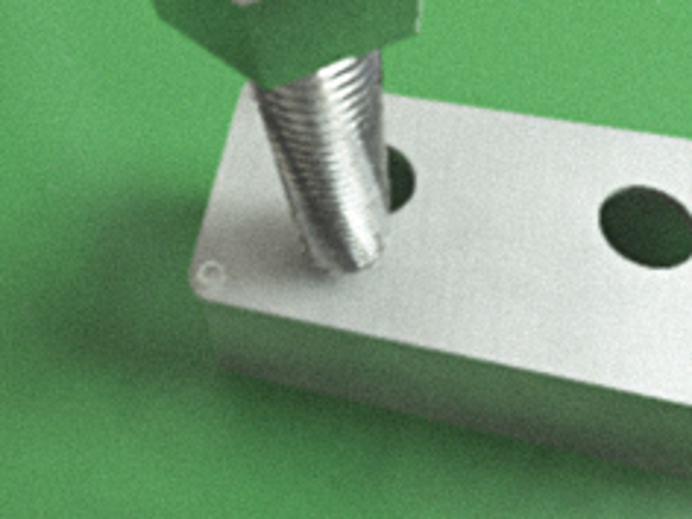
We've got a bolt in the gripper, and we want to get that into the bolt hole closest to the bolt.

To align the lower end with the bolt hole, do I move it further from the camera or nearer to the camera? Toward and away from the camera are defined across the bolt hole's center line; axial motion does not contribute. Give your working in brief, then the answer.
Lower end at x=344, y=235, bolt hole at x=371, y=177
Gap along the axis ≈ 4.5 mm
Pushed straight in, it lands at x=343, y=243
Its miss has a component of 70.0 px nearer to the camera
Scale that way ≈ 3.78 px/mm
Offset = 70.0 / 3.78 = 18.5 mm
So: Further
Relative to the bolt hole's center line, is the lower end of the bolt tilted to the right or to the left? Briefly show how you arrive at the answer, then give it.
Lower end at x=344, y=235
50 mm back along its center line: x=324, y=124
If it were straight, that would be at x=363, y=105
The difference has a component of 34.9 px to the left
At about 6.06 px/mm, that's 34.9 / 6.06 = 5.8 mm
Its back end leans asin(5.8 / 50) = 7° that way, so its lower end points to the right
So: Right
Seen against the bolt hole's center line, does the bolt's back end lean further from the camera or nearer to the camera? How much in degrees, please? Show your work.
Lower end at x=344, y=235
50 mm back along its center line: x=324, y=124
If it were straight, that would be at x=363, y=105
The difference has a component of 23.5 px nearer to the camera
At about 4.93 px/mm, that's 23.5 / 4.93 = 4.8 mm
Its back end leans asin(4.8 / 50) = 6° that way, so its lower end points further from the camera
So: Nearer, 6°
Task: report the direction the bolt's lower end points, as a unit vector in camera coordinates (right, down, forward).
[0.22, 0.45, 0.86]
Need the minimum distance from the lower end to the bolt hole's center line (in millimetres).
18.9 mm
